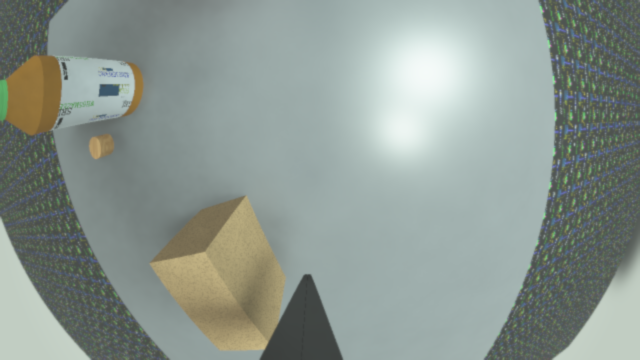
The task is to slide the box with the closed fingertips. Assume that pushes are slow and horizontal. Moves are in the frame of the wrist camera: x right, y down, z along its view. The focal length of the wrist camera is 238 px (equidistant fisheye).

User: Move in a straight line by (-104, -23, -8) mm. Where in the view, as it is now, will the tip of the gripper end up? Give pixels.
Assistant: (176, 242)

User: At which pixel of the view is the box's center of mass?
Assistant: (230, 274)

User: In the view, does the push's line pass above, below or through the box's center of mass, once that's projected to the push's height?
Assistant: Above it

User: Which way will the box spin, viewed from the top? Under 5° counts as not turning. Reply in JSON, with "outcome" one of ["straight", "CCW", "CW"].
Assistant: {"outcome": "CCW"}

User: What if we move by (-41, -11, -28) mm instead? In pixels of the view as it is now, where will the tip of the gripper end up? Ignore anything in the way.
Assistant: (242, 275)

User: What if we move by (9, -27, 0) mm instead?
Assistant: (320, 243)
